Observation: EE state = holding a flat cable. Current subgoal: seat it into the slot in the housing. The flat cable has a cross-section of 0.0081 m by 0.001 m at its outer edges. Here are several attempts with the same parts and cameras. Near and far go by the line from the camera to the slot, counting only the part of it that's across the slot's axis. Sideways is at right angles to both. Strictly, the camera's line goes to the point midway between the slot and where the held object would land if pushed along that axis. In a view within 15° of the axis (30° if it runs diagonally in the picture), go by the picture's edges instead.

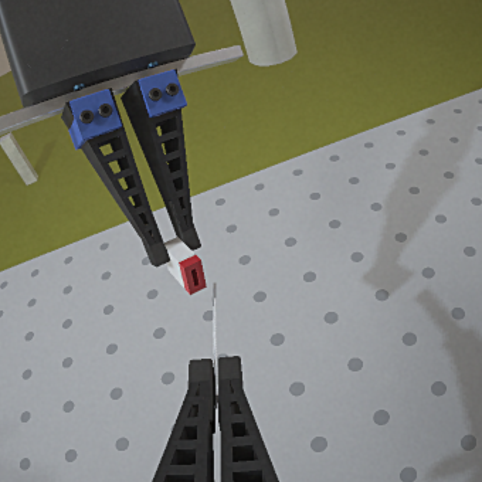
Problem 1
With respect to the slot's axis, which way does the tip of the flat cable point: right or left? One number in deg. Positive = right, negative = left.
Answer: 25

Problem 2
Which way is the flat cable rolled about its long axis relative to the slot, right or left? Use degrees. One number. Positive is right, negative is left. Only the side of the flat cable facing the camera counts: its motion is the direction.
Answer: 12
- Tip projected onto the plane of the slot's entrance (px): (199, 274)

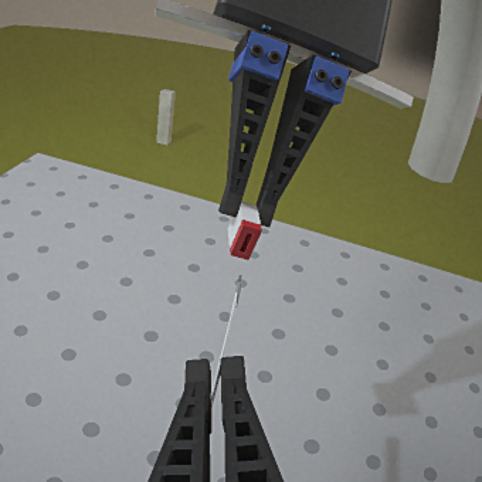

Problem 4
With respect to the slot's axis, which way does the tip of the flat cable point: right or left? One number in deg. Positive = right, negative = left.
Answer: 14

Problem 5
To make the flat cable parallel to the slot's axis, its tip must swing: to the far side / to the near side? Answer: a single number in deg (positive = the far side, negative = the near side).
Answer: 5

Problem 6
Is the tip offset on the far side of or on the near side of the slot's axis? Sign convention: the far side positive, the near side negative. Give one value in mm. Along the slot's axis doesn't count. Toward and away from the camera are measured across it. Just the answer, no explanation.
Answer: 8.1

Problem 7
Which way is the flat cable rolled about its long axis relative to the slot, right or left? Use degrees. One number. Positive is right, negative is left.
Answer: -18
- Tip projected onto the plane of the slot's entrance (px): (237, 260)

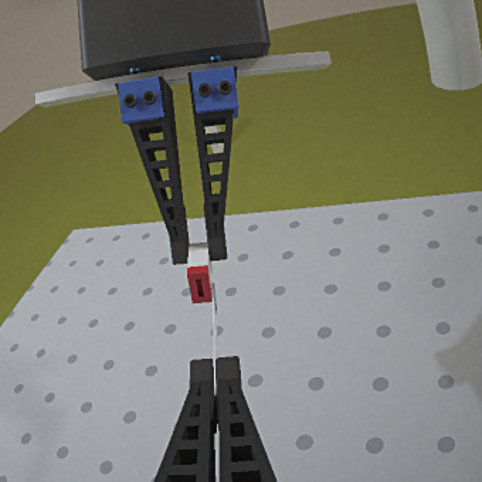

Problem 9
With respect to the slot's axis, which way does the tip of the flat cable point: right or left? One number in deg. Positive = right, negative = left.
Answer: -1

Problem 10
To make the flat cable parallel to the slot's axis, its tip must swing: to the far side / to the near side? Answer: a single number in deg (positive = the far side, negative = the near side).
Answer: 0

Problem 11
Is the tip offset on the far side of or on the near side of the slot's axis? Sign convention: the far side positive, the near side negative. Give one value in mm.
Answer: 0.7

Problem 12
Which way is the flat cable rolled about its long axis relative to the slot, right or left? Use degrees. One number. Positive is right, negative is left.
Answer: 0
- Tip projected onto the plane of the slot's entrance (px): (214, 290)
